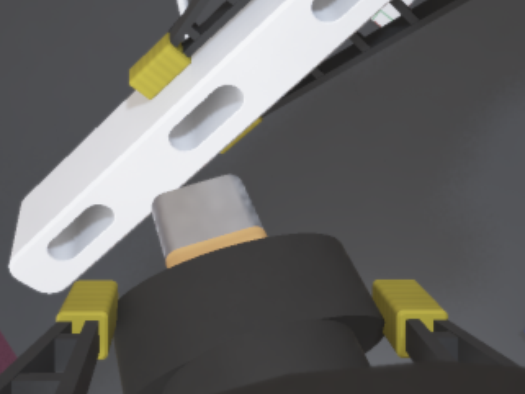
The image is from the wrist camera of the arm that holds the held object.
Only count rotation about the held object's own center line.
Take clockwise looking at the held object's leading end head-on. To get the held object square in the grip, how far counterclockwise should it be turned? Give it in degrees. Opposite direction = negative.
8
